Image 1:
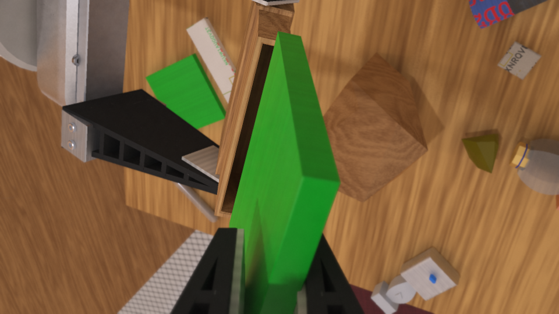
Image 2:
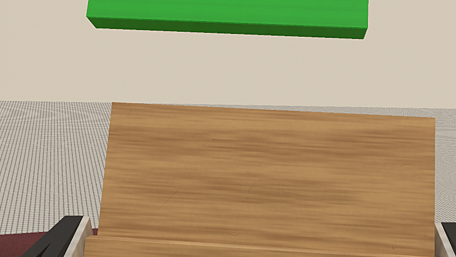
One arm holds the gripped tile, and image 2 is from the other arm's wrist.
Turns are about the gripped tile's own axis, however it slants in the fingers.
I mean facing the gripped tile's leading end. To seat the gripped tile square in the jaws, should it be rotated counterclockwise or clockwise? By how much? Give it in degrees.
Clockwise, 13°
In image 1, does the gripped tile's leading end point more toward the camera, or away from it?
Away
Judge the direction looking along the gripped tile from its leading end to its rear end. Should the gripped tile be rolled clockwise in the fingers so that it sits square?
Yes
